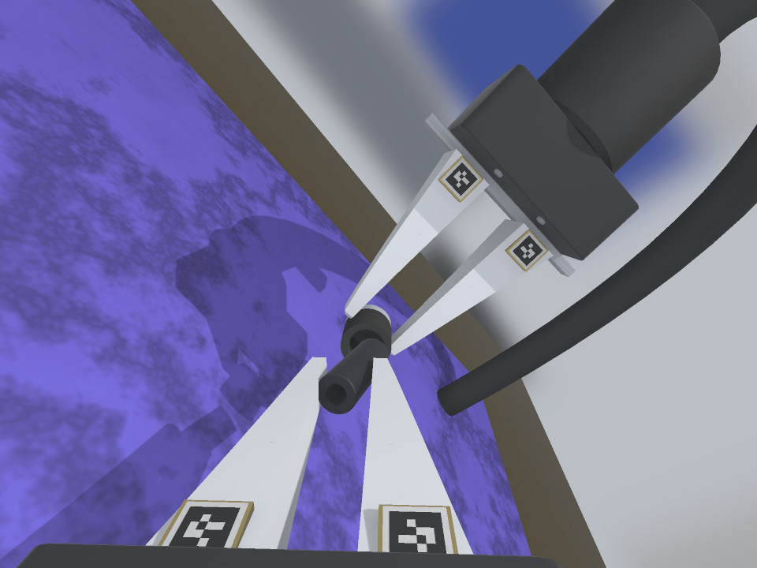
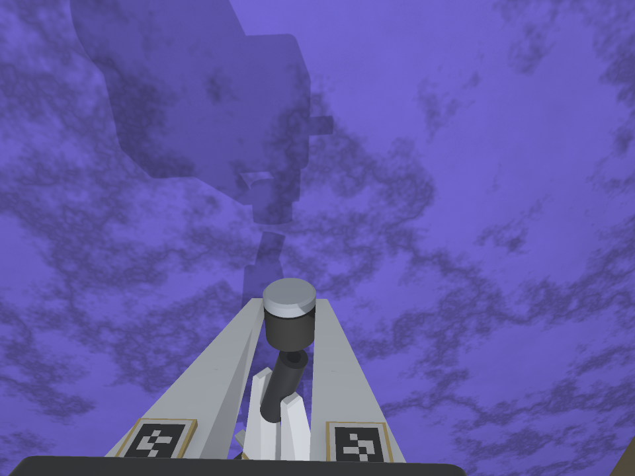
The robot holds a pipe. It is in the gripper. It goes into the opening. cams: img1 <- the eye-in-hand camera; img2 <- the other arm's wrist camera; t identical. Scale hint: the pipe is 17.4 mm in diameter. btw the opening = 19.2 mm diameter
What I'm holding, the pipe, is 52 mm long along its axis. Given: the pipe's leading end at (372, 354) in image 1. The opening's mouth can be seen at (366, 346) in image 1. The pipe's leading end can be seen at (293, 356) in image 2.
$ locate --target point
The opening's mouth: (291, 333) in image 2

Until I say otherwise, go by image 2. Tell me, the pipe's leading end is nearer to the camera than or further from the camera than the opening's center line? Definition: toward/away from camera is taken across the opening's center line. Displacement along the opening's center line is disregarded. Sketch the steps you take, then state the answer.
Image 2: leading end at (293, 356), opening at (291, 333)
Image 1: leading end at (372, 354), opening at (366, 346)
Let g be the gap along the axis, d the offset away from image 2's camera, and s the offset to the right in image 2
s ≈ 1.0 mm
In image 2 it looks 12.7 mm out along the axis: 0.76 g - 0.65 d = 12.7
In image 1 it looks 3.6 mm out along the axis: 0.46 g + 0.64 d + 0.62 s = 3.6
Solving: g = 12.8 mm, d = -4.6 mm
So: nearer
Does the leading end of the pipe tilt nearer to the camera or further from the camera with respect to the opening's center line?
nearer
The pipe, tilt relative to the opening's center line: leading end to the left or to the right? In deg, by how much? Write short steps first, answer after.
Leading end at (293, 356)
50 mm back along its center line: (273, 408)
If it were straight, that would be at (295, 415)
The difference has a component of 22.0 px to the left
At about 1.56 px/mm, that's 22.0 / 1.56 = 14.1 mm
Its tail end leans asin(14.1 / 50) = 16° that way, so its leading end points to the right
So: 16 deg right
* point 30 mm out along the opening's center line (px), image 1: (362, 374)
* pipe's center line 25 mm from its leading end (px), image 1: (357, 370)
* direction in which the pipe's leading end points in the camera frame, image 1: [0.28, -0.15, 0.95]
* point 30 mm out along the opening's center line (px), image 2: (292, 372)
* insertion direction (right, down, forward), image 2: [0.00, -0.90, -0.43]
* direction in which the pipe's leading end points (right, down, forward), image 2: [0.29, -0.83, -0.47]
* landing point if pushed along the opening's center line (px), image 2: (293, 339)
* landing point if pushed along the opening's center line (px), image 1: (373, 343)
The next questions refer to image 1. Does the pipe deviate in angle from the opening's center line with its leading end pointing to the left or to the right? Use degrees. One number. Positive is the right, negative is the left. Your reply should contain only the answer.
15
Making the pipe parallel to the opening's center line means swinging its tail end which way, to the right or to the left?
right
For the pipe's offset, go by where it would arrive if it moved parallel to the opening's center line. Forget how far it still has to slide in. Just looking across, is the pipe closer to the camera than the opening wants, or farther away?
closer
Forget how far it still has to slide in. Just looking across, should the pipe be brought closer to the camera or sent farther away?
farther away
